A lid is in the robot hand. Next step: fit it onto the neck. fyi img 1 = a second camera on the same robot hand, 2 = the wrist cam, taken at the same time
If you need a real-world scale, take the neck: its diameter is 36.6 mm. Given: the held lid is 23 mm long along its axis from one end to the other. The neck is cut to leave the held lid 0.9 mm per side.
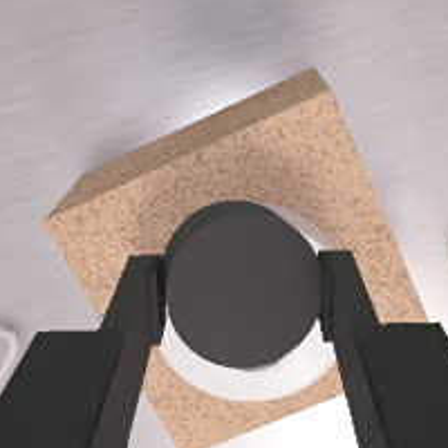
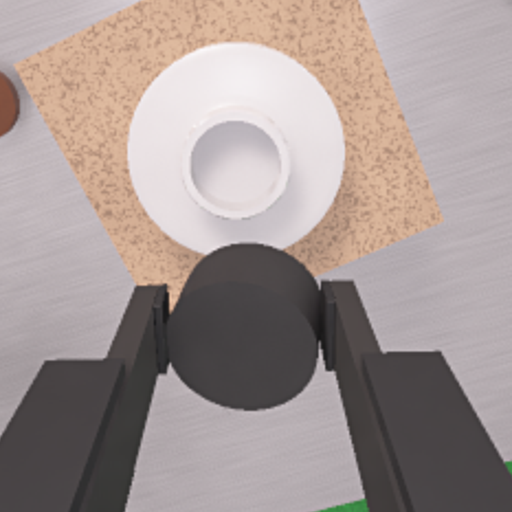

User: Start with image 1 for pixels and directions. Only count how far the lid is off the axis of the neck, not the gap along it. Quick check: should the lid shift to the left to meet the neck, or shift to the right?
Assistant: It should shift to the right.
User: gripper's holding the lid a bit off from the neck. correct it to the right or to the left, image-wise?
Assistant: to the right
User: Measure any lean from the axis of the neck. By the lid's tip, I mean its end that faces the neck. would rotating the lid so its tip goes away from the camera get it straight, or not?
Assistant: no
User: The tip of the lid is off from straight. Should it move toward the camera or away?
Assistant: toward
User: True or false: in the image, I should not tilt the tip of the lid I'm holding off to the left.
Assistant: True
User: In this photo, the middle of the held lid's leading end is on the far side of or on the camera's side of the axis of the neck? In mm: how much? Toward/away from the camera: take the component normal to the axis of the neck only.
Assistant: camera's side, 37 mm
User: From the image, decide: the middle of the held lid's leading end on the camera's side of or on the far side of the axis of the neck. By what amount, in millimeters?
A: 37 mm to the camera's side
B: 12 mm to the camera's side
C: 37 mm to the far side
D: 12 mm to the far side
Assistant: A
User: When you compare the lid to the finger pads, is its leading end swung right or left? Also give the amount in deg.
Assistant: left, 10°
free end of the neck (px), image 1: (251, 334)
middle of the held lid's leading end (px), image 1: (233, 270)
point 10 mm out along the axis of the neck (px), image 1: (251, 348)
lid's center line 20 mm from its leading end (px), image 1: (244, 289)
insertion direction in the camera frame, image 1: [0.00, -0.33, 0.94]
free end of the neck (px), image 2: (235, 166)
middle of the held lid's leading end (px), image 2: (253, 305)
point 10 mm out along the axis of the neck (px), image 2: (234, 173)
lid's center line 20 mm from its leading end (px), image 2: (242, 342)
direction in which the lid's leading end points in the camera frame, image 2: [0.16, -0.46, 0.87]
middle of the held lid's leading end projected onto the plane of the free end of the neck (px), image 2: (252, 272)
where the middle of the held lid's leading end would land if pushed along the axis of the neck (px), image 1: (234, 237)
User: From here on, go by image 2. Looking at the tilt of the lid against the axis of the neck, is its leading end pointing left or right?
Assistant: right
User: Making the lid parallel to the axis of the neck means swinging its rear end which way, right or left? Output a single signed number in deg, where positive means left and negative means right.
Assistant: -9
